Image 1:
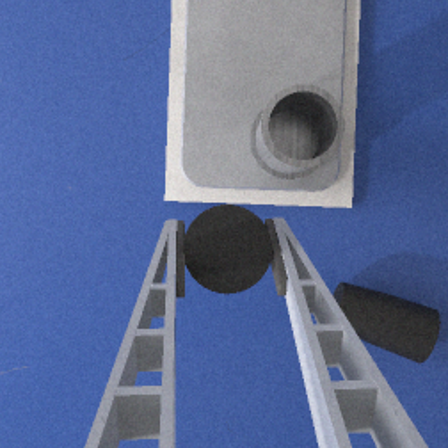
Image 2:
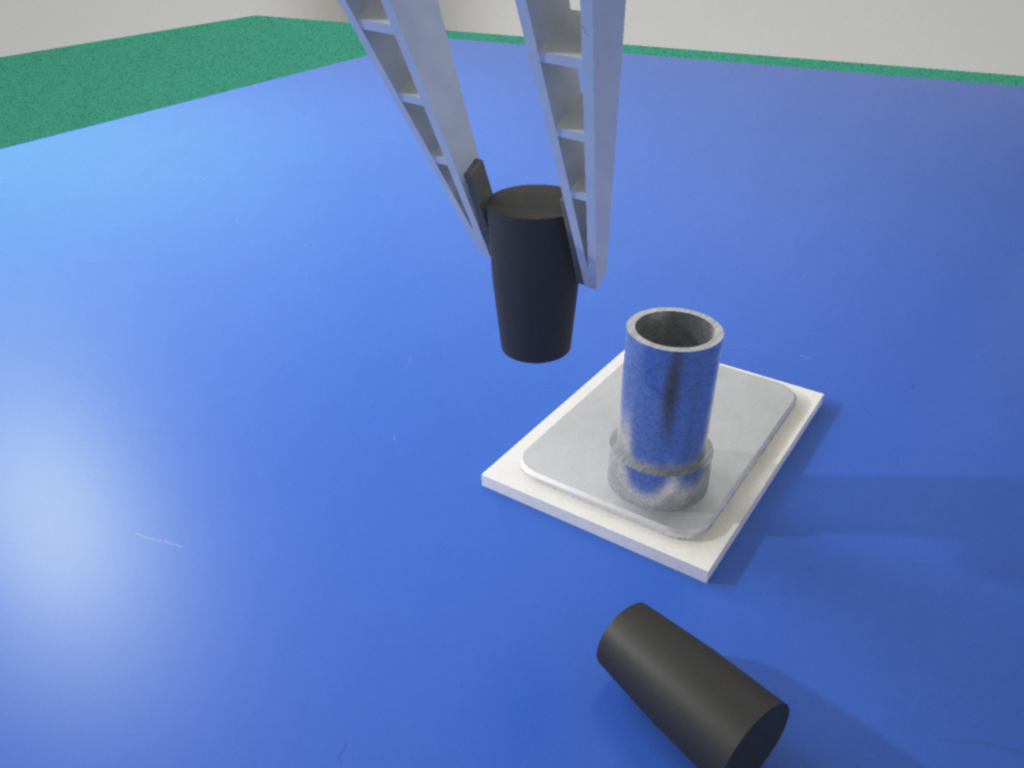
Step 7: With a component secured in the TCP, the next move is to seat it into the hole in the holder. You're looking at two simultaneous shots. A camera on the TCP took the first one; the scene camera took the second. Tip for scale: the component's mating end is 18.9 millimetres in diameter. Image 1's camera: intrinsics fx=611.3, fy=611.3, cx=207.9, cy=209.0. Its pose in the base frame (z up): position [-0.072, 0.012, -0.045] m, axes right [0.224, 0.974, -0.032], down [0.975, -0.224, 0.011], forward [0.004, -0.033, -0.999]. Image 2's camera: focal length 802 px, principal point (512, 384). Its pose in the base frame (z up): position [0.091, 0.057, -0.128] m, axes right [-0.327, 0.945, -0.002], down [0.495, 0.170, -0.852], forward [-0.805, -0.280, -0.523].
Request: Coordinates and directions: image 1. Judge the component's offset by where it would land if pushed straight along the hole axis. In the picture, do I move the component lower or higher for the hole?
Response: Move it higher in the picture.
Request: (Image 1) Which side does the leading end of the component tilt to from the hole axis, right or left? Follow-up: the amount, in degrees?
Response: 0°
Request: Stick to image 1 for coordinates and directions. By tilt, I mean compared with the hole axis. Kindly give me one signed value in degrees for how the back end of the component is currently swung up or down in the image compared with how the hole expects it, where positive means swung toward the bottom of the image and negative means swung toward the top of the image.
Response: +2°
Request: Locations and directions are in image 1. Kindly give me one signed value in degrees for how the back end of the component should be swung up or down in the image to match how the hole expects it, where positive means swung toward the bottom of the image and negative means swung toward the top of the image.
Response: -2°
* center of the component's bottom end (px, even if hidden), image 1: (227, 235)
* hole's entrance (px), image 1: (302, 125)
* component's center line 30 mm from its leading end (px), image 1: (227, 247)
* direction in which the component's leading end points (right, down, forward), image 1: [0.03, -0.05, 1.00]
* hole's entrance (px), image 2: (674, 328)
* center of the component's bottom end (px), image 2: (536, 345)
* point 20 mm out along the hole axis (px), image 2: (683, 252)
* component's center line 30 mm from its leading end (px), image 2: (535, 220)
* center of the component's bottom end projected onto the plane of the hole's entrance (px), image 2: (535, 358)
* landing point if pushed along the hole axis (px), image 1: (227, 235)
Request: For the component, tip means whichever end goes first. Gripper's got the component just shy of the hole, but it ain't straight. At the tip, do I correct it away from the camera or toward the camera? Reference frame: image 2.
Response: Toward
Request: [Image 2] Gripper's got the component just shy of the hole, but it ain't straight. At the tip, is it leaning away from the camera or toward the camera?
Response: Away
